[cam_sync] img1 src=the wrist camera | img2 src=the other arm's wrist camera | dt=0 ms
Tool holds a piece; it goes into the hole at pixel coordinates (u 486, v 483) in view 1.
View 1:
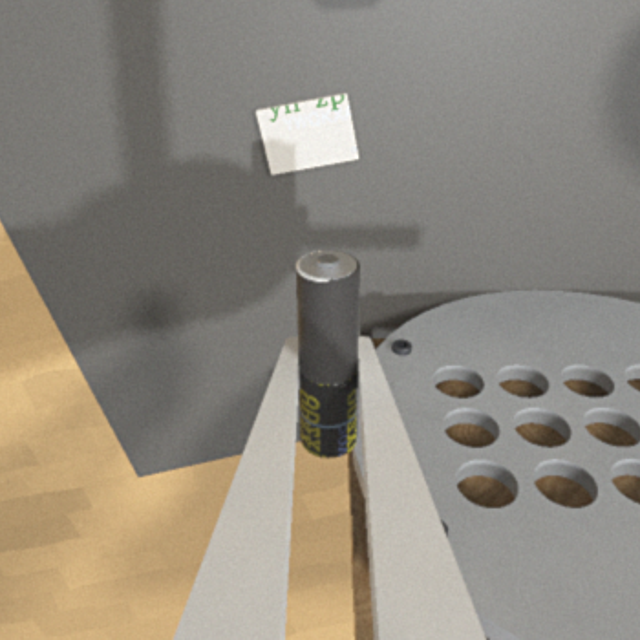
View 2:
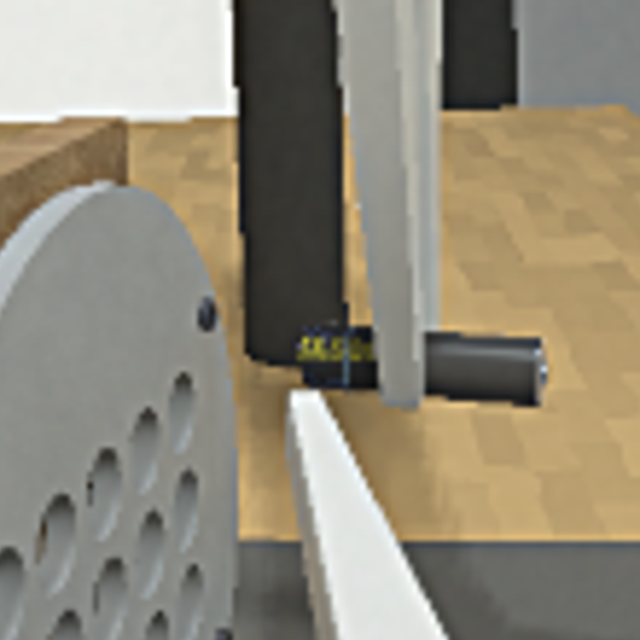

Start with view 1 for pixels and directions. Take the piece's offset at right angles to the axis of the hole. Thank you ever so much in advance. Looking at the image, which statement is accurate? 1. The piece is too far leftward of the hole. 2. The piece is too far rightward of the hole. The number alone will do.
1

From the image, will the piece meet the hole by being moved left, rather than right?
No
